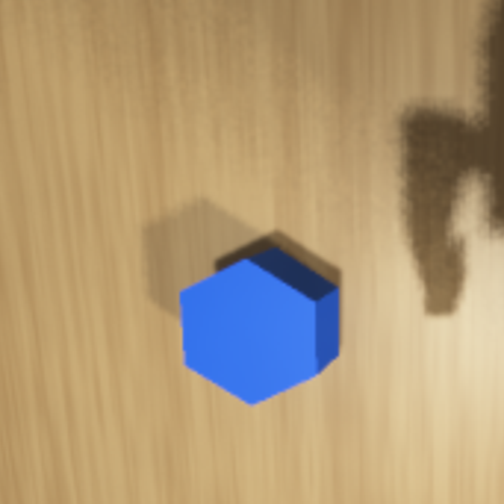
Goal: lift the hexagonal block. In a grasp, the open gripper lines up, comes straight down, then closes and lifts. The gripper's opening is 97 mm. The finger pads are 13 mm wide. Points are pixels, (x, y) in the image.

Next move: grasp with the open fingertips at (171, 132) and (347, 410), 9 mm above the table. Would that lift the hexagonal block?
Yes.
